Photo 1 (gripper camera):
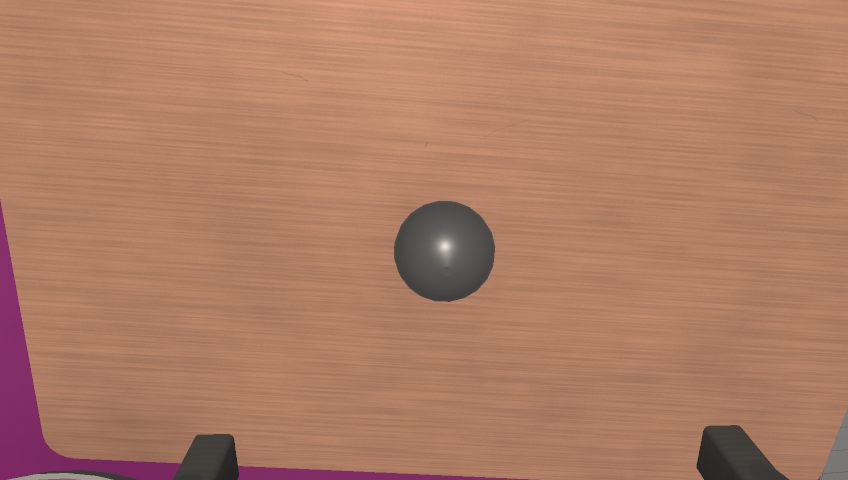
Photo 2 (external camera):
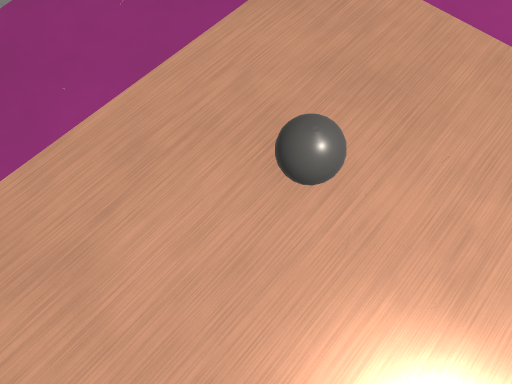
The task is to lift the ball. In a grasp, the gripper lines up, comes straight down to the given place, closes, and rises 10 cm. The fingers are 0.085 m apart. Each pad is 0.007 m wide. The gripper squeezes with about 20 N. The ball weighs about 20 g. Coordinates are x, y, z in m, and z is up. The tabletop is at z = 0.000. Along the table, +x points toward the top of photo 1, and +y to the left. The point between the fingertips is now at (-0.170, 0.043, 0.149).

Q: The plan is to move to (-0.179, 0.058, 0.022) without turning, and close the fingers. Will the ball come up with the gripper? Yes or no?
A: Yes

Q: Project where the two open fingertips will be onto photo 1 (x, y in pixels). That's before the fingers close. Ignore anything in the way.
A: (290, 251) and (506, 249)

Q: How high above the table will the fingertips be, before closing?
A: 0.022 m

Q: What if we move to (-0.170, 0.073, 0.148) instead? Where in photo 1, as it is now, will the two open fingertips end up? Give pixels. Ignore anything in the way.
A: (74, 452) and (535, 444)

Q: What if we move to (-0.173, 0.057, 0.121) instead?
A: (212, 380) and (582, 374)
